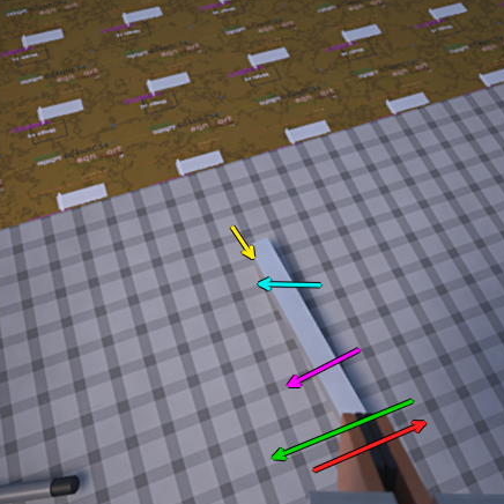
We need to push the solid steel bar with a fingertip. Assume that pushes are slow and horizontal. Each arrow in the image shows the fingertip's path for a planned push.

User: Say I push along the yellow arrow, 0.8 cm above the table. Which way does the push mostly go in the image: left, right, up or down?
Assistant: down

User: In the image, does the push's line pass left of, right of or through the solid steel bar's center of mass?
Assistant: Through it

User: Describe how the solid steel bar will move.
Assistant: It slides along with almost no turn.
